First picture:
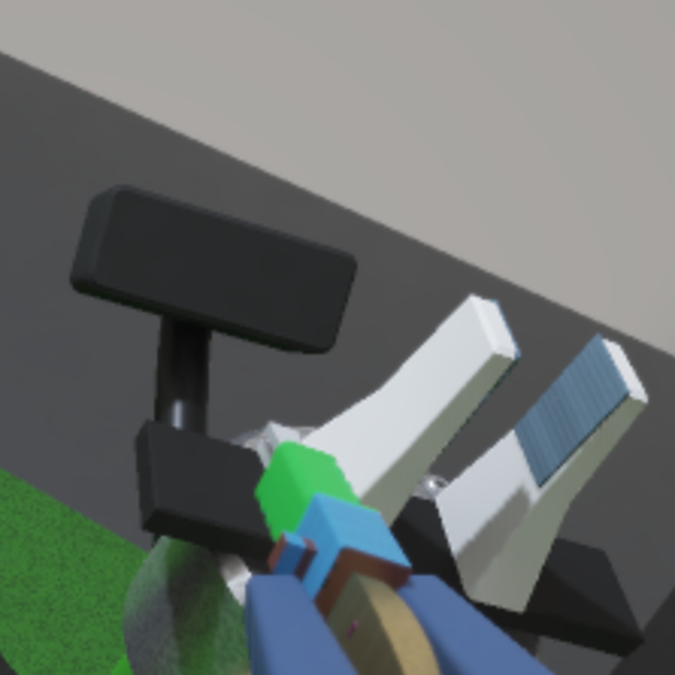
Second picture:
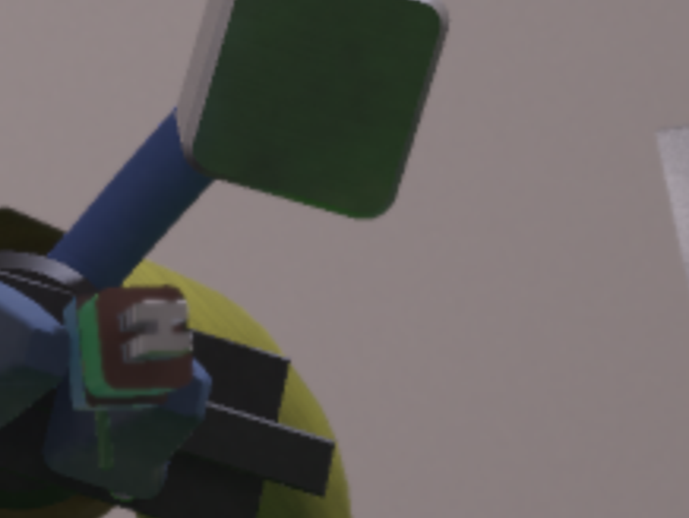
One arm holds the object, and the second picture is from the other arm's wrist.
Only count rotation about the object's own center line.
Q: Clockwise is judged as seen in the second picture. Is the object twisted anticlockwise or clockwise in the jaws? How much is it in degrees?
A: 19° anticlockwise
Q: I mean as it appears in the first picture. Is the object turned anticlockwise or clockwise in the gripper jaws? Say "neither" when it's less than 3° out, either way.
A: clockwise
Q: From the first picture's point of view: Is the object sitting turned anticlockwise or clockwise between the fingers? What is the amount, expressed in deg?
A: 19° clockwise
